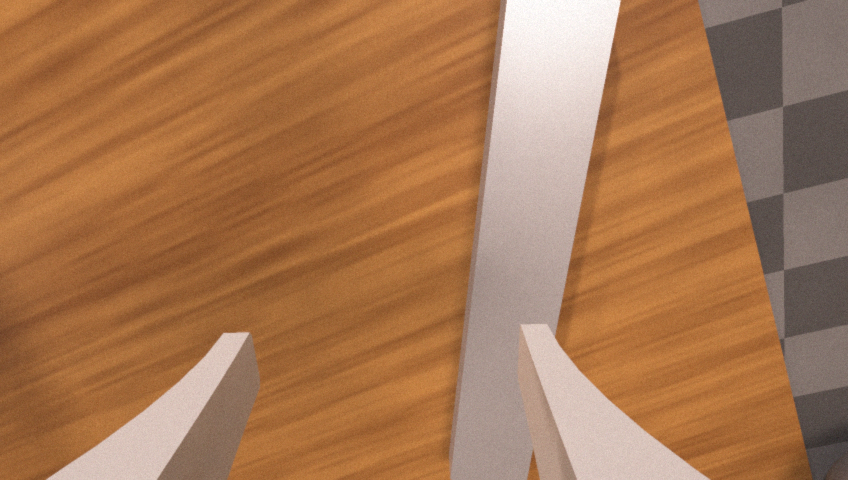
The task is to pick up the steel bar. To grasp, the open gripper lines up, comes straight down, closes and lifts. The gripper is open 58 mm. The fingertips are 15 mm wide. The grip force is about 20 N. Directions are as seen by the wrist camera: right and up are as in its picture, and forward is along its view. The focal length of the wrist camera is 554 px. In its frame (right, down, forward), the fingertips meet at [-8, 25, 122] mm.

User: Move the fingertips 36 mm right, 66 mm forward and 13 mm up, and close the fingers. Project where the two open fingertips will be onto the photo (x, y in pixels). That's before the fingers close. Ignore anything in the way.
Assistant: [420, 278] and [591, 272]

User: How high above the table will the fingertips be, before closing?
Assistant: 7 mm

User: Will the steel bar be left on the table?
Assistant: No.

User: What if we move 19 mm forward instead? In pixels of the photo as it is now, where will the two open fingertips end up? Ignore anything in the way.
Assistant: [278, 342] and [506, 335]

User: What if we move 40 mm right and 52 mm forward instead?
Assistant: [431, 322] and [616, 317]
